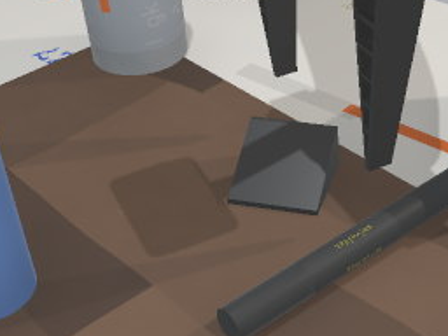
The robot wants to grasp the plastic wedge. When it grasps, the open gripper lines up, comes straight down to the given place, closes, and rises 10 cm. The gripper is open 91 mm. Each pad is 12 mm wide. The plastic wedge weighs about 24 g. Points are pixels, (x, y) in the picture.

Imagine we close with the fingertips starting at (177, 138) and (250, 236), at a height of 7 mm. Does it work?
No.
